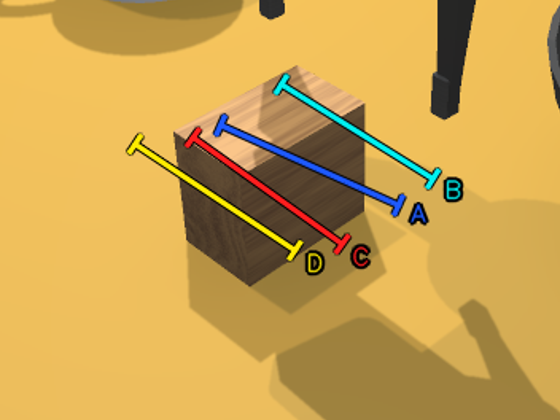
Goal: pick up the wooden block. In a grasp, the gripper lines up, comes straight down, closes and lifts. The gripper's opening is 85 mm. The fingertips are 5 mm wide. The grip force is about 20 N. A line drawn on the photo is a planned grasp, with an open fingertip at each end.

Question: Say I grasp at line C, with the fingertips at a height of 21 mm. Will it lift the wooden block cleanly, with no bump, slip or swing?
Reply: Yes
